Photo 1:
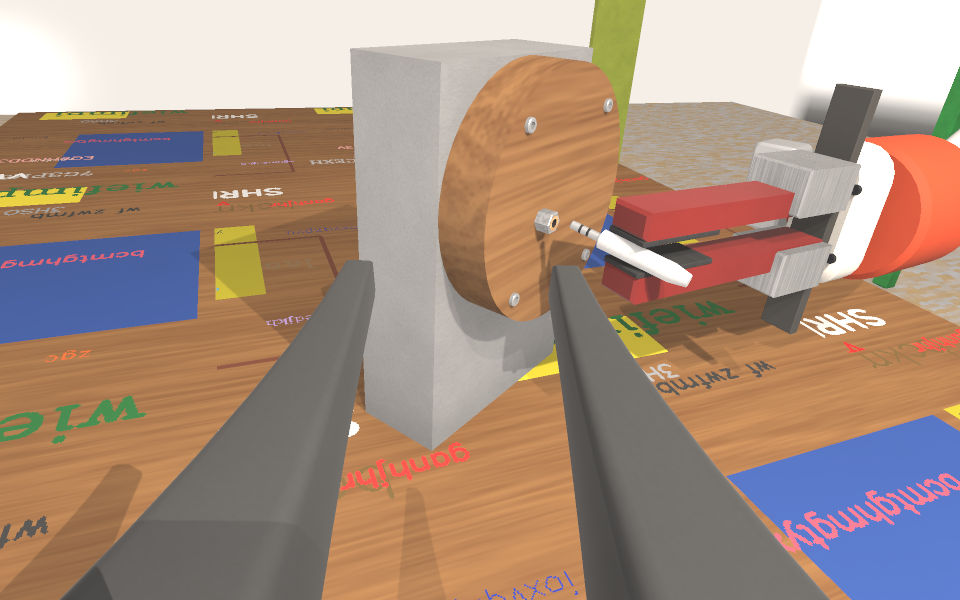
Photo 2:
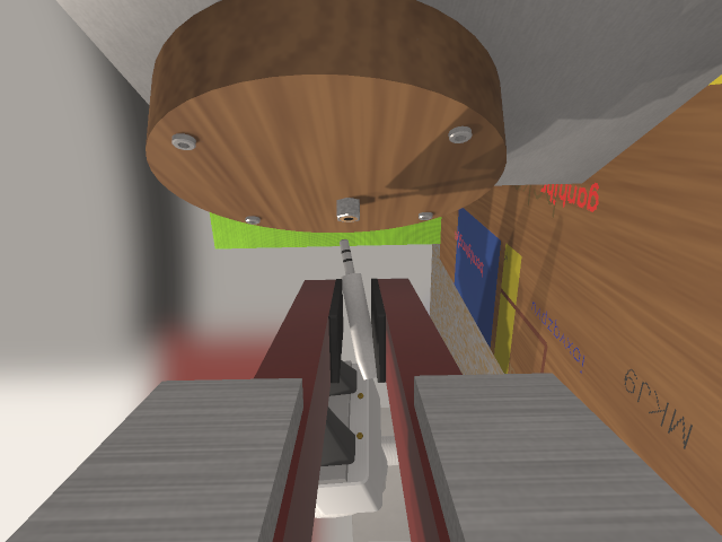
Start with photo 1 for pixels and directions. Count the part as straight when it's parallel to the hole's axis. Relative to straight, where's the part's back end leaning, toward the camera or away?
It's leaning away from the camera.
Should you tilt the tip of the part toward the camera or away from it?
away
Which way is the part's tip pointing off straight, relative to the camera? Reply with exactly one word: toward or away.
toward
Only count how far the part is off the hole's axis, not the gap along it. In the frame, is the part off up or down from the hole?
up
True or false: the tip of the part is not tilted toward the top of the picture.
False
